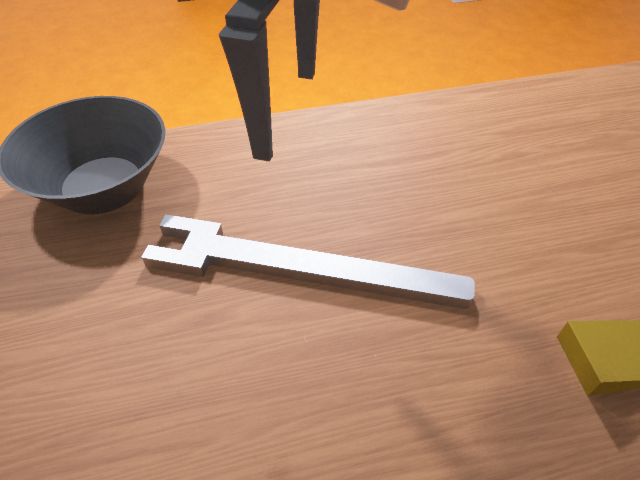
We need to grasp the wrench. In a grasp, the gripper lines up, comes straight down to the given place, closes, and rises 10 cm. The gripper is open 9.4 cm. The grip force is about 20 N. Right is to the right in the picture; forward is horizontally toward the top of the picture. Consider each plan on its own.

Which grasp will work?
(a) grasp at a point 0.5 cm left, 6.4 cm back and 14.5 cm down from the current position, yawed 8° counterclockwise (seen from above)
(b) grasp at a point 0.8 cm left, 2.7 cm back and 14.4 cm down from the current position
(b)

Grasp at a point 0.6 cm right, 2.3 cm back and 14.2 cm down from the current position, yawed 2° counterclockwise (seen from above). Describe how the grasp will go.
It's held firmly, and lifts cleanly.

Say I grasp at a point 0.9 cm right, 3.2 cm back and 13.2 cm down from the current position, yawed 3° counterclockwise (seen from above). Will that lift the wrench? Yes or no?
No

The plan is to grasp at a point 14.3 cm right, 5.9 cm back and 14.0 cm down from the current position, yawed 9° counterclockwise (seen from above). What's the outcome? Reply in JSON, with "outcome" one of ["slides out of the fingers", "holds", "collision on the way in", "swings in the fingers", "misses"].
{"outcome": "swings in the fingers"}
